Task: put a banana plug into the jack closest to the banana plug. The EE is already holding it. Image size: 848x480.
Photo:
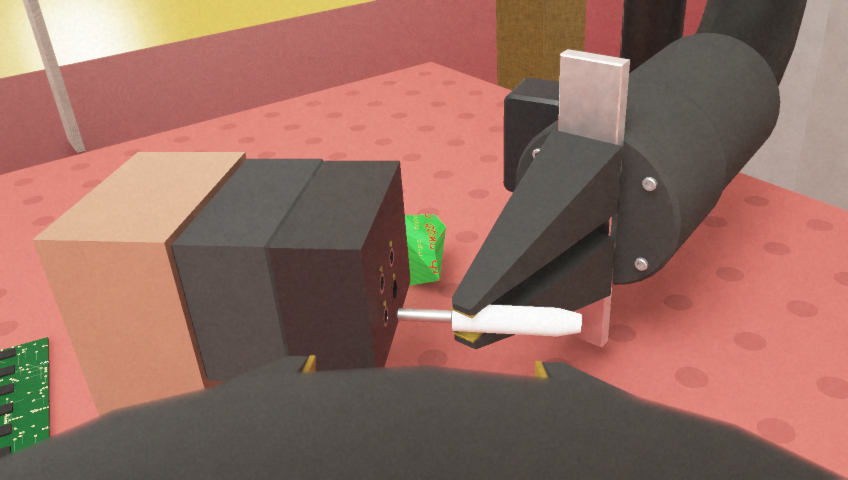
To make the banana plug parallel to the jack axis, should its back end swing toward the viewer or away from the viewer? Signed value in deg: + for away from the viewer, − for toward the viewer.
-1

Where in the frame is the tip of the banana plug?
[397, 314]

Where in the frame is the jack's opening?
[385, 316]

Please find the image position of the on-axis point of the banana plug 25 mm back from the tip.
[476, 318]

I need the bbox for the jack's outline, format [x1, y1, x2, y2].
[384, 309, 387, 323]

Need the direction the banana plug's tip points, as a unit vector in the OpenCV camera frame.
[-0.99, -0.03, 0.16]

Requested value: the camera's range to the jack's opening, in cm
23.5 cm

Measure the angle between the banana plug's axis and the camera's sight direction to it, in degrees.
79

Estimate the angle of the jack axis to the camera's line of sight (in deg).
78

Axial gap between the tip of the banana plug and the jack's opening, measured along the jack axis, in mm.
3.3 mm

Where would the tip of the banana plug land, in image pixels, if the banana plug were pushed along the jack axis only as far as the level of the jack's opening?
[386, 313]
